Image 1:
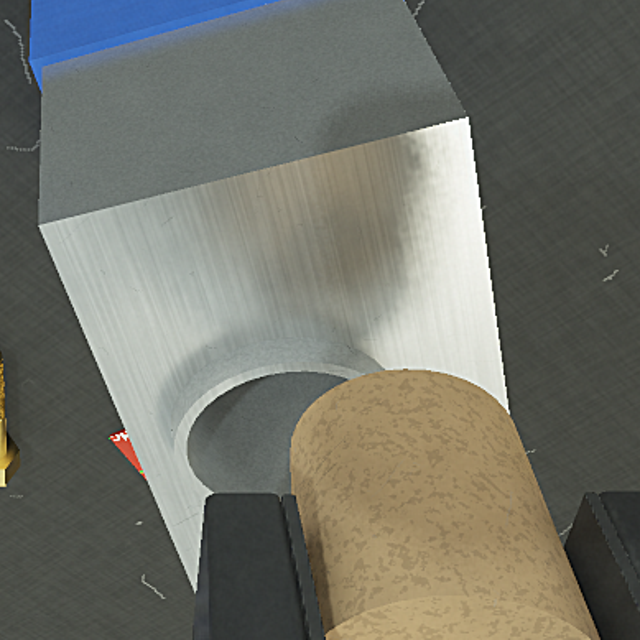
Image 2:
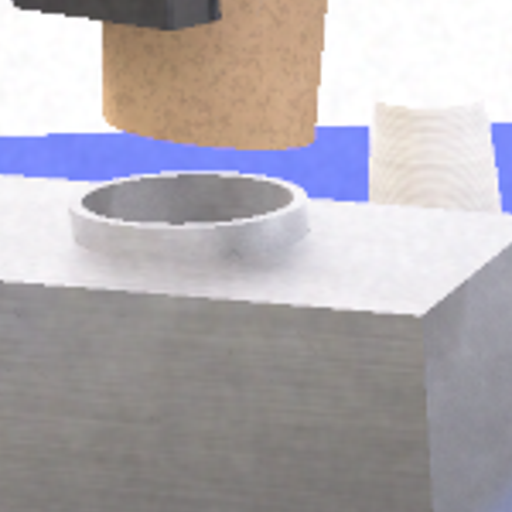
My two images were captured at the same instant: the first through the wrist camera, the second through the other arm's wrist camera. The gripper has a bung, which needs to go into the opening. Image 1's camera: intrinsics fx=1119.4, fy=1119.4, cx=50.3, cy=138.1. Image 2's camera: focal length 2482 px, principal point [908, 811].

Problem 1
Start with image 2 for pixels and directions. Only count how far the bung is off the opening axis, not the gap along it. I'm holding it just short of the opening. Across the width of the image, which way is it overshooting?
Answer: To the right.
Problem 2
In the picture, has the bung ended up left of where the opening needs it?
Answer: No
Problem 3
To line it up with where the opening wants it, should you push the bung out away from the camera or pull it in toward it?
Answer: Push out
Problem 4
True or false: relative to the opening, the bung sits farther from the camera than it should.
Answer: False
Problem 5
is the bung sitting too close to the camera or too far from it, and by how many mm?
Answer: too close to the camera, 15.3 mm
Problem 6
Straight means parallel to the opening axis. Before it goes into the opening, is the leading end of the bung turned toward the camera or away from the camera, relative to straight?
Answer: toward
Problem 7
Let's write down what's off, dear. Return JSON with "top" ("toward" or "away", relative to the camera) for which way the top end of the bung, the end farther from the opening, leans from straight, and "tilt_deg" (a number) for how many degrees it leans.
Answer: {"top": "away", "tilt_deg": 2}
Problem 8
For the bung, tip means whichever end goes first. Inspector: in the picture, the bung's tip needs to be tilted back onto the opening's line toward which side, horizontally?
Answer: Right
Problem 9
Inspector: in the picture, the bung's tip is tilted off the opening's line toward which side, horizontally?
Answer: Left
